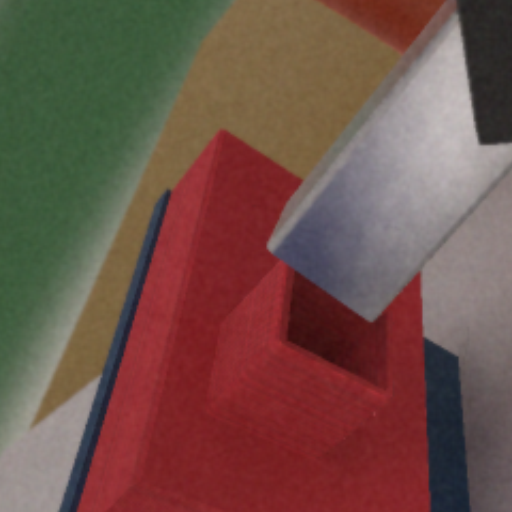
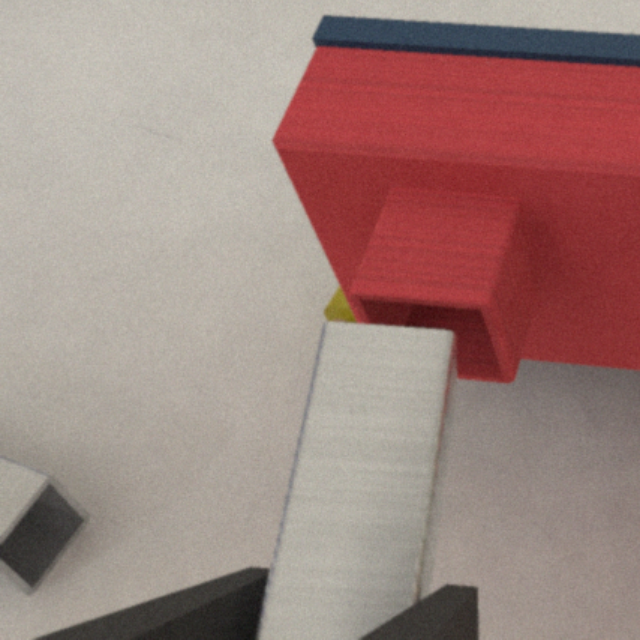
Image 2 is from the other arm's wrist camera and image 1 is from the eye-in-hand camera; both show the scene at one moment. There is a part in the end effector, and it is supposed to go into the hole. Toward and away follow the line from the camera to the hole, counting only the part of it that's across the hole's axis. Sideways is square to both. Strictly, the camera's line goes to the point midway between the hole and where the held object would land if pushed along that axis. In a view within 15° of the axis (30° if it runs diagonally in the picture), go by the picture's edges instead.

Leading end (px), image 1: (329, 260)
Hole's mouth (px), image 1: (340, 324)
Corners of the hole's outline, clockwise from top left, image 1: (295, 258), (386, 311), (386, 391), (286, 339)
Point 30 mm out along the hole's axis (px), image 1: (451, 220)
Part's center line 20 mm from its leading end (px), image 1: (405, 170)
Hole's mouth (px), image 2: (433, 340)
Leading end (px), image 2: (392, 362)
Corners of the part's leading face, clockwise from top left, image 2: (321, 320), (456, 330), (456, 400), (331, 392)
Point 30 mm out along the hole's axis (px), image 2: (379, 500)
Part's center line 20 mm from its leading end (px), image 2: (372, 476)
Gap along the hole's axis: 11.5 mm
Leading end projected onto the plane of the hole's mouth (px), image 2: (413, 303)
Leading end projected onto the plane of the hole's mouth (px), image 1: (289, 300)
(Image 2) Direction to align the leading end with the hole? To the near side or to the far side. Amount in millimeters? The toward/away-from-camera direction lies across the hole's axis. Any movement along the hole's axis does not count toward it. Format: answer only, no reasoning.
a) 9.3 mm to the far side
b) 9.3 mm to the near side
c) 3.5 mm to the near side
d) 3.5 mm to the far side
a
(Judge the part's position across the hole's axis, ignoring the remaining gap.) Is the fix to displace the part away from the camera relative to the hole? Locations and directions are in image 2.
Yes
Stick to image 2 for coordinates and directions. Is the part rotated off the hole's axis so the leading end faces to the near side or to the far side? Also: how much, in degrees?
Far side, 4 degrees
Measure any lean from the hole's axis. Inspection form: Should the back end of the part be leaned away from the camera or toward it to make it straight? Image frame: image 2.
The back end should be leaned 4° away from the camera.
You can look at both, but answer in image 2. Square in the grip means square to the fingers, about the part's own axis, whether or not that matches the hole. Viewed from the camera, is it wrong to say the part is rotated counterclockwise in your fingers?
Yes
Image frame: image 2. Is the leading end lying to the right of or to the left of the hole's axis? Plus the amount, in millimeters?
Left, 5.1 mm
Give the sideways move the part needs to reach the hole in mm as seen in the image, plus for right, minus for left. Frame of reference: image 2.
+5.1 mm
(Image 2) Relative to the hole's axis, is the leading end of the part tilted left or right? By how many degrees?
Left, 8 degrees
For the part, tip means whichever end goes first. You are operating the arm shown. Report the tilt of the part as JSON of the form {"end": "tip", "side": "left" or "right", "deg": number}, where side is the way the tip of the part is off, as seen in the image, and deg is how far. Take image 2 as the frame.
{"end": "tip", "side": "left", "deg": 8}
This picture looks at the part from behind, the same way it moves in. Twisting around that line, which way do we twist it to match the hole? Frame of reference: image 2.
Counterclockwise.
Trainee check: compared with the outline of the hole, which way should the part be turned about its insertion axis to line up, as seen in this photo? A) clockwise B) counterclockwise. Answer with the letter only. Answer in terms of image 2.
B
